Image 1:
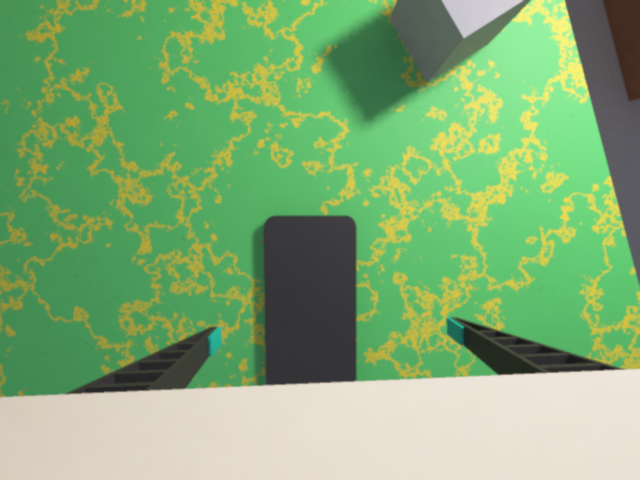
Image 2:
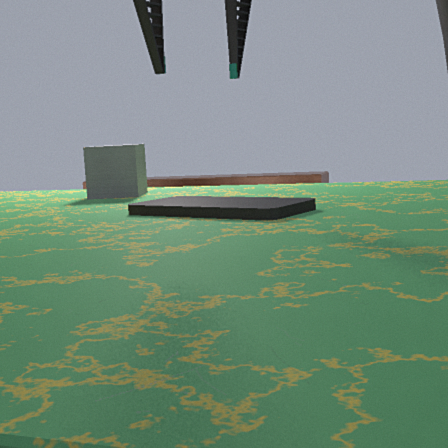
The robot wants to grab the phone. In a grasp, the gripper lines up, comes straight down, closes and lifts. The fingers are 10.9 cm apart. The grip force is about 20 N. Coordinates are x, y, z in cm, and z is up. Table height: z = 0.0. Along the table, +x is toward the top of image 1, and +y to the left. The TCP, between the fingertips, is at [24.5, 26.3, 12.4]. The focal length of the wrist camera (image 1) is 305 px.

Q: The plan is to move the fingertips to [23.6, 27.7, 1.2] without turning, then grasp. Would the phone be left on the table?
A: Yes

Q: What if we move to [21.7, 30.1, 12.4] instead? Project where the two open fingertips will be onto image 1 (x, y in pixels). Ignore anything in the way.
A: [143, 394] and [369, 384]

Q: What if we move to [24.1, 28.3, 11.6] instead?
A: [186, 337] and [400, 329]

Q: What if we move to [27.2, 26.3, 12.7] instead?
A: [218, 281] and [450, 273]

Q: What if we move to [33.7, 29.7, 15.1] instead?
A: [105, 120] and [394, 115]

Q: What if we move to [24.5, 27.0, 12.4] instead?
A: [206, 335] and [431, 326]

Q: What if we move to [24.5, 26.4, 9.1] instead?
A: [237, 314] and [420, 307]

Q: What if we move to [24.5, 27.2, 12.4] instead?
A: [202, 335] and [427, 326]

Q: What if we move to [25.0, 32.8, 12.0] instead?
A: [88, 323] and [312, 314]
